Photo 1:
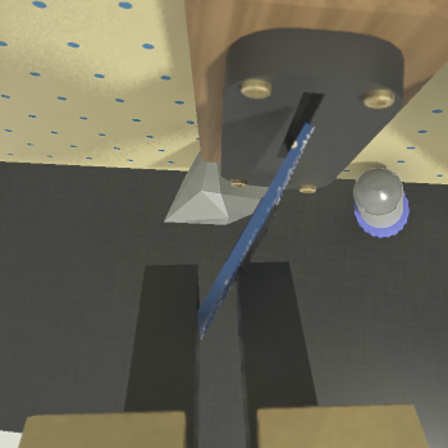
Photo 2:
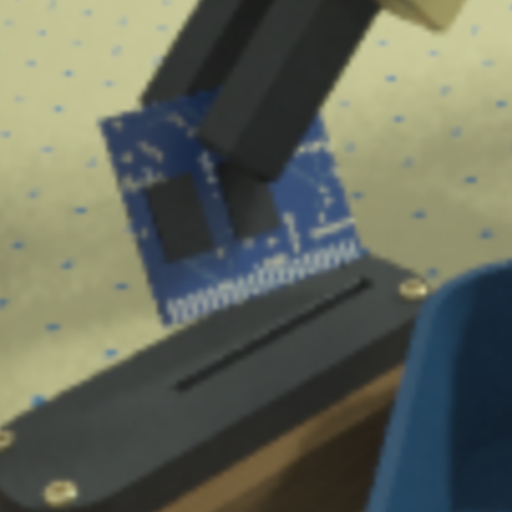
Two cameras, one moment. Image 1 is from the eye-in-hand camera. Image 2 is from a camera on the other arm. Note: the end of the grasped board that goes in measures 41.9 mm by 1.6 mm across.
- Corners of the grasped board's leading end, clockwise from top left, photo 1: (306, 122), (314, 127), (278, 202), (272, 199)
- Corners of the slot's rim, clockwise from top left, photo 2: (169, 385), (363, 277), (376, 283), (181, 392)
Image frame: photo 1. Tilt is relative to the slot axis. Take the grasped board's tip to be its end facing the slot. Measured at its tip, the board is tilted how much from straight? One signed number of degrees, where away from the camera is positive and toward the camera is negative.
+11°
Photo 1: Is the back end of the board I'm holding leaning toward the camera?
Yes.
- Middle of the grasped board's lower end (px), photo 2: (267, 291)
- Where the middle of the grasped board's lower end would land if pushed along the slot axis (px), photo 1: (292, 131)
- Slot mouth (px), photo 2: (276, 332)
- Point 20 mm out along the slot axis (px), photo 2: (258, 233)
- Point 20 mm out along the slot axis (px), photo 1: (290, 229)
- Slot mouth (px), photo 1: (296, 132)
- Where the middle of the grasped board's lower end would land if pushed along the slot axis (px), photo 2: (275, 329)
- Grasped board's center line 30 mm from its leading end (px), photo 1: (216, 299)
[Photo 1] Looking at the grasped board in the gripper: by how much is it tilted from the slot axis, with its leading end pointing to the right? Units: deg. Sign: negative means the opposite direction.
+24
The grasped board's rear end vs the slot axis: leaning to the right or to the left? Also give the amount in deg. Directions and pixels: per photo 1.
Left, 24°
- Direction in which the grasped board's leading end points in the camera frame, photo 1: [0.49, -0.82, 0.30]
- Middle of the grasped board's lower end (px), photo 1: (290, 169)
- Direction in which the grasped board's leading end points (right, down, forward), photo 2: [0.29, 0.95, 0.07]
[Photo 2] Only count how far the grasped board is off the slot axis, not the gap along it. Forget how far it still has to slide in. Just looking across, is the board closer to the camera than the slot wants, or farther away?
farther away
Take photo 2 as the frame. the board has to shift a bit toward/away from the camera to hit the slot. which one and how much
toward, 0.9 mm
